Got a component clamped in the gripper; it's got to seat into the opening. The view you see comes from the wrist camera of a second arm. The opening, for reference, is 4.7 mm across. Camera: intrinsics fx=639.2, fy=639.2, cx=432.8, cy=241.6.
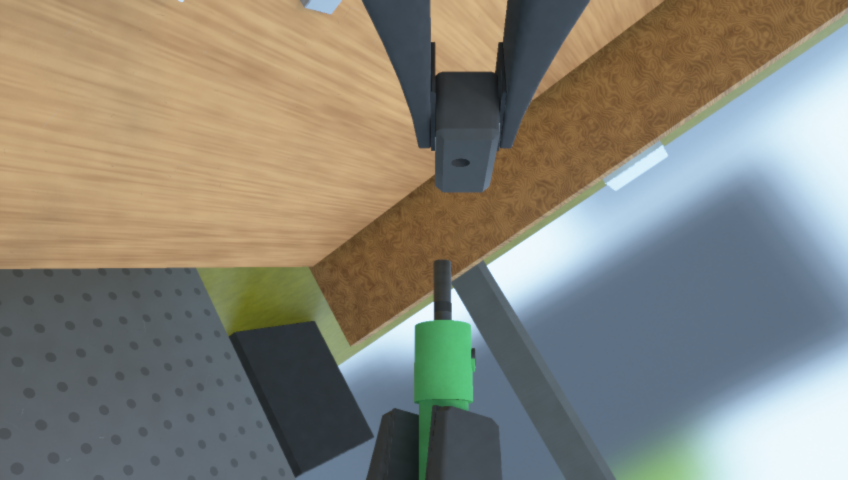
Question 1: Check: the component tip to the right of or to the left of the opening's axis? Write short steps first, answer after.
Tip at [442, 262], opening at [460, 162]
Gap along the axis ≈ 26.1 mm
Pushed straight in, it lands at [441, 160]
Its miss has a component of 18.8 px to the left
Scale that way ≈ 4.06 px/mm
Offset = 18.8 / 4.06 = 4.6 mm
=> left

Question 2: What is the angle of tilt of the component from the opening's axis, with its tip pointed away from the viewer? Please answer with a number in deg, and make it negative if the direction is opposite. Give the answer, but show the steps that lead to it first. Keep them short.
Tip at [442, 262]
30 mm back along its center line: [443, 394]
If it were straight, that would be at [442, 394]
The difference has a component of 0.3 px toward the viewer
At about 0.49 px/mm, that's 0.3 / 0.49 = 0.6 mm
Its back end leans asin(0.6 / 30) = 1° that way, so its tip points away from the viewer
=> 1

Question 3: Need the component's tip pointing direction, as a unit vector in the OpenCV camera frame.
[-0.01, -0.94, 0.35]

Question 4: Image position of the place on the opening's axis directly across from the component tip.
[462, 263]
